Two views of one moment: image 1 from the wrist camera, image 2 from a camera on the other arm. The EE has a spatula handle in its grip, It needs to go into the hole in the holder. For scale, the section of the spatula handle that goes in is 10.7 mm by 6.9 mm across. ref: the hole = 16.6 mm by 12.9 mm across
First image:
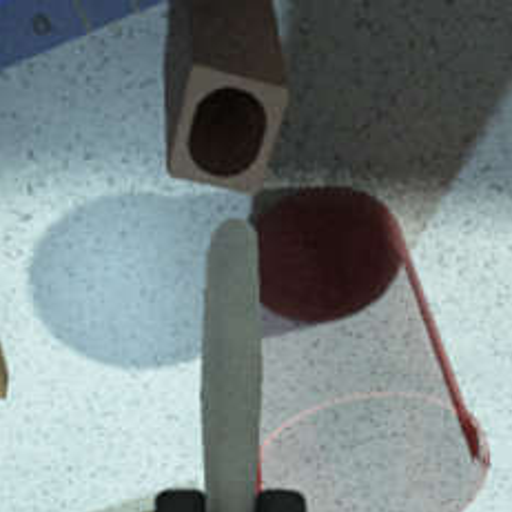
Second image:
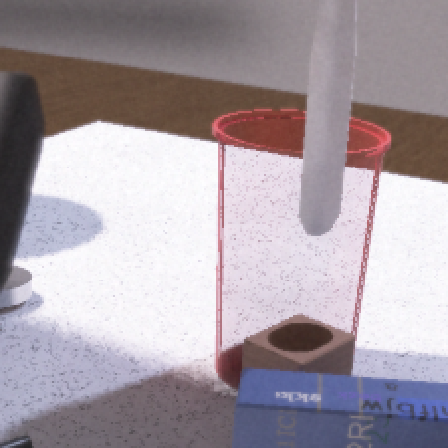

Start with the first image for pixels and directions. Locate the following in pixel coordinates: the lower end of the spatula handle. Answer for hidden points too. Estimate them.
(231, 238)

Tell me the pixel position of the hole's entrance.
(227, 134)

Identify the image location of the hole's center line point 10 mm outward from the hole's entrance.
(230, 166)

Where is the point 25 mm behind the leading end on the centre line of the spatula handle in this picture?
(231, 319)

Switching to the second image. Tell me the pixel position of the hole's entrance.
(300, 336)

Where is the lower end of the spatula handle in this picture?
(318, 230)

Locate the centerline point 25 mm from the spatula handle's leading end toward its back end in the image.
(327, 128)

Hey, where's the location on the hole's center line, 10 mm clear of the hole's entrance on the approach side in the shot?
(303, 296)

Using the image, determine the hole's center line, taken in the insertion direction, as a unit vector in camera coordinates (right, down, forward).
[-0.09, 0.97, 0.22]

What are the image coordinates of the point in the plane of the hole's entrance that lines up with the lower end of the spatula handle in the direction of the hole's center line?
(309, 331)

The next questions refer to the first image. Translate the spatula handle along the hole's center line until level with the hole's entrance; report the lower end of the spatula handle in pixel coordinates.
(222, 153)

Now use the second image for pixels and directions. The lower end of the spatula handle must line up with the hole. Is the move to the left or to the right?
left

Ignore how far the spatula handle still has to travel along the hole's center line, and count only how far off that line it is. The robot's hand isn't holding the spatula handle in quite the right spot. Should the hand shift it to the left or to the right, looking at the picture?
It should shift it to the left.

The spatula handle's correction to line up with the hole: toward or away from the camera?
Toward

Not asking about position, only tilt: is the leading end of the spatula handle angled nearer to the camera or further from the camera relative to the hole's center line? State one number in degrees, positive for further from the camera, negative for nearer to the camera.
10

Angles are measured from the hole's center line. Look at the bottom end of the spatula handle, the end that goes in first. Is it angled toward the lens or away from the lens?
away

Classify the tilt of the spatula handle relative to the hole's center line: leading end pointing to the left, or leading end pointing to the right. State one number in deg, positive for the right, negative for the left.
0

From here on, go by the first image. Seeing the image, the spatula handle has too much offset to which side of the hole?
The left

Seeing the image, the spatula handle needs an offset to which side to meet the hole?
The right
